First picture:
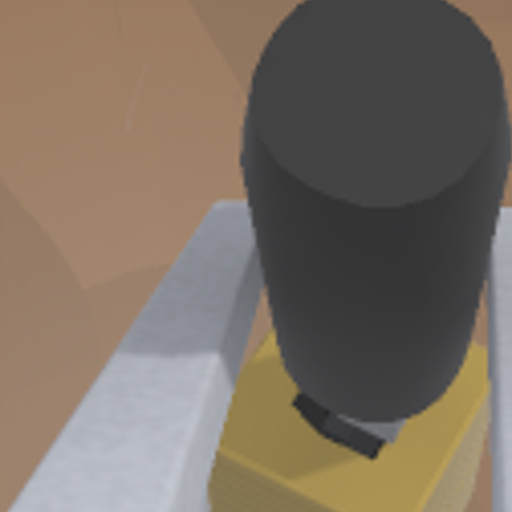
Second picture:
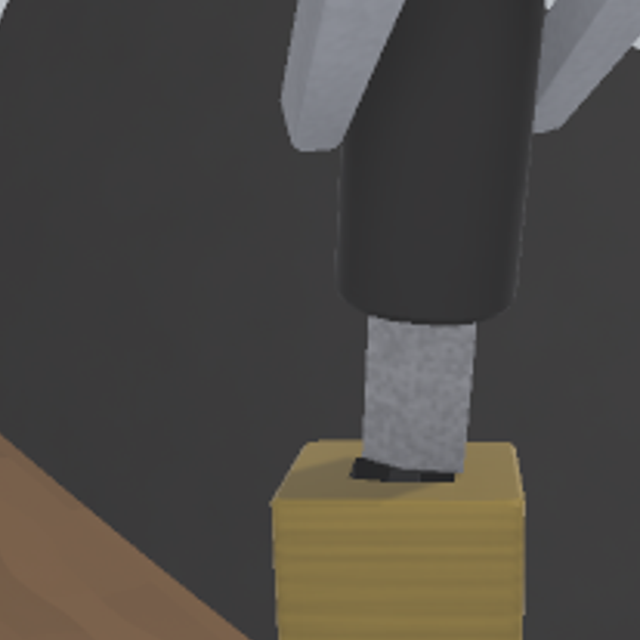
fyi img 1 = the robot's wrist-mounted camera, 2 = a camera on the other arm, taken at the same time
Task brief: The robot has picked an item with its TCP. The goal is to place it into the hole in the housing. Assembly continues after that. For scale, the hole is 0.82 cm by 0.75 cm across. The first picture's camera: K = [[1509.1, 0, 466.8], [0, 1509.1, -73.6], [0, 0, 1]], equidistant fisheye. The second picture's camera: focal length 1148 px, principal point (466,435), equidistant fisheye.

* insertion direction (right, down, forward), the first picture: [-0.10, 0.73, 0.68]
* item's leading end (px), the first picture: (374,376)
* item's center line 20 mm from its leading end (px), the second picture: (433,182)
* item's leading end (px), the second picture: (414,445)
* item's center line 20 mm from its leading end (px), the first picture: (374,295)
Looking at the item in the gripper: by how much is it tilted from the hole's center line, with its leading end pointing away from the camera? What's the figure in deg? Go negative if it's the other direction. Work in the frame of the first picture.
15
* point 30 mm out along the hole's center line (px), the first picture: (373,148)
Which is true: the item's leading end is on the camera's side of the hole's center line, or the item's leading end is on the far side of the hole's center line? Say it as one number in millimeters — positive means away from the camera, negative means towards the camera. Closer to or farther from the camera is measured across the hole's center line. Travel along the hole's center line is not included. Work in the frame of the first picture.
1.1
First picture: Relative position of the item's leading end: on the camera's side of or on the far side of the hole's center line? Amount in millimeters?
1.1 mm to the far side
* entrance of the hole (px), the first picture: (354,396)
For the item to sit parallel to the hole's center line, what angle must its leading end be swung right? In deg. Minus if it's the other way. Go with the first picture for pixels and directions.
-1
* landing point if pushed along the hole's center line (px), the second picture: (414,462)
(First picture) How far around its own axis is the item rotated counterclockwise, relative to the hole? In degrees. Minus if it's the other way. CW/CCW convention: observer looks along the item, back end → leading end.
0
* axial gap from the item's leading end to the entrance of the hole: 1.3 mm
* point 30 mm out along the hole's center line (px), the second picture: (400,50)
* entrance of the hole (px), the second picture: (403,467)
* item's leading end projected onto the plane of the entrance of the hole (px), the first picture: (373,385)
